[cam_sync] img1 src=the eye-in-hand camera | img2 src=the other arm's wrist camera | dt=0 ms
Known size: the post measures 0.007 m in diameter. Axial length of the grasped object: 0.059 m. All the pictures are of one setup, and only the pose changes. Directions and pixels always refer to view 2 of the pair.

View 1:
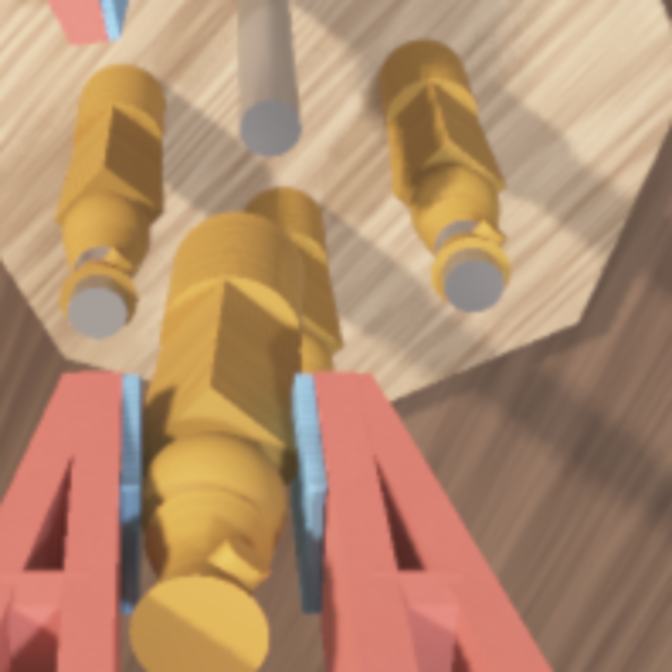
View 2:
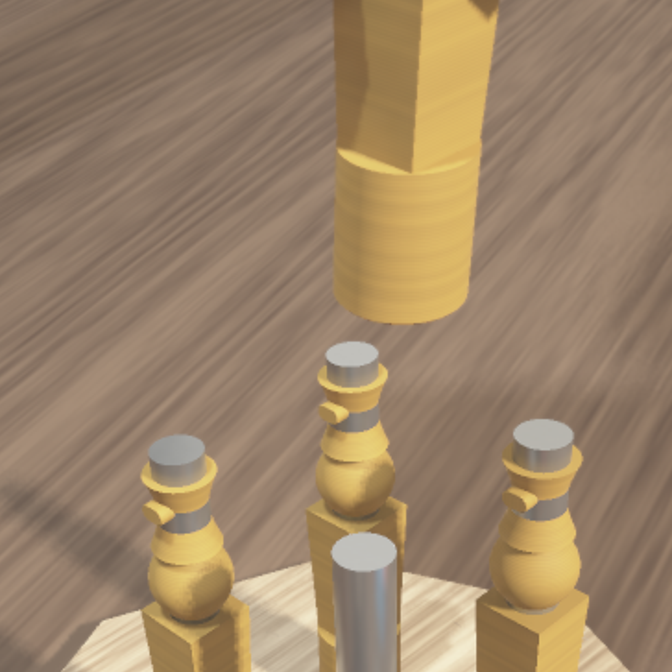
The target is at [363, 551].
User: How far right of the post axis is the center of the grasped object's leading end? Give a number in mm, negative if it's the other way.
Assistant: 3.9
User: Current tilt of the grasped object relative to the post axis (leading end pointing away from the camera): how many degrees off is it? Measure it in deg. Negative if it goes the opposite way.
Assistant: 4.2

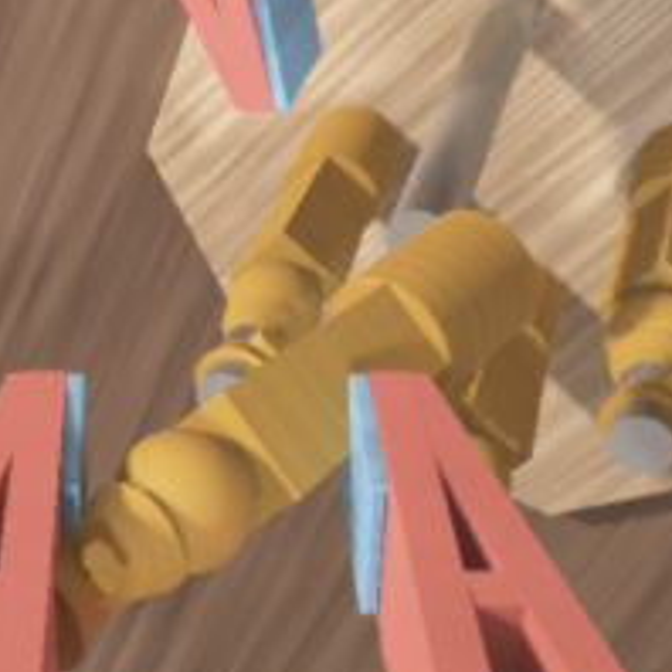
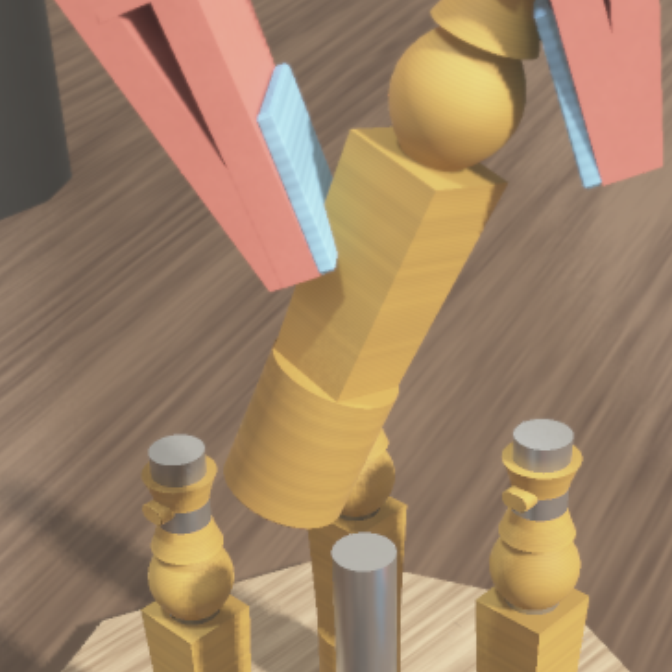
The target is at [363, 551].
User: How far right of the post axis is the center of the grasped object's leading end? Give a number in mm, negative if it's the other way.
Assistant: -8.2
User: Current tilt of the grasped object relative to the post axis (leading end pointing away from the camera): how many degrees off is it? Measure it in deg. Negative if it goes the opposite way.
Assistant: 1.5

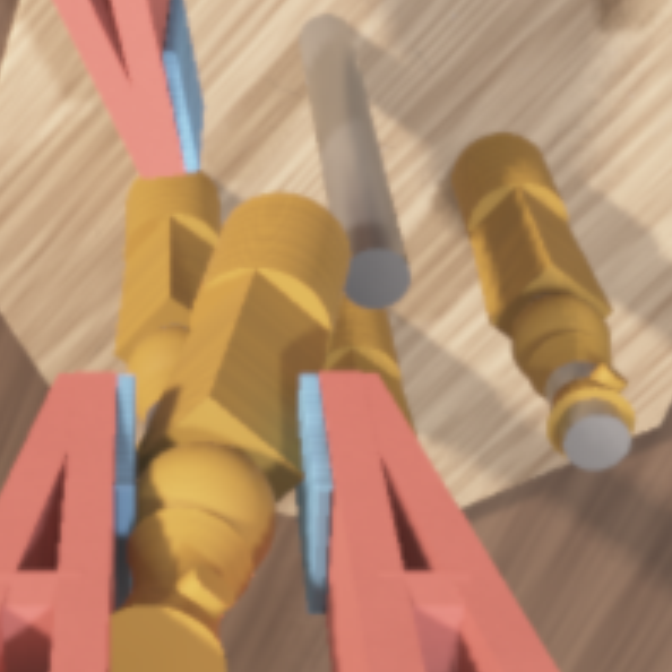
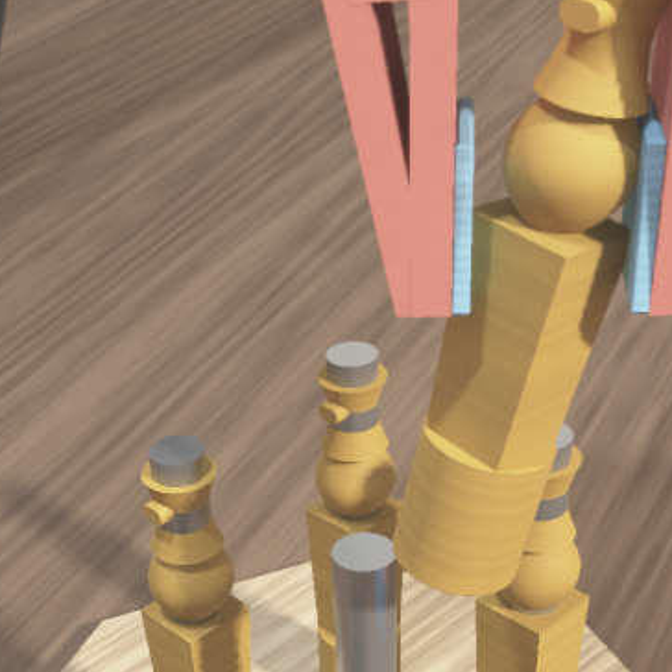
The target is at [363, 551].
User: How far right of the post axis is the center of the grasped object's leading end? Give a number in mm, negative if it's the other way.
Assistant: 9.3
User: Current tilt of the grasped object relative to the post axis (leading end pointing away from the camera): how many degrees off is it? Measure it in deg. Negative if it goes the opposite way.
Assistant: 0.4
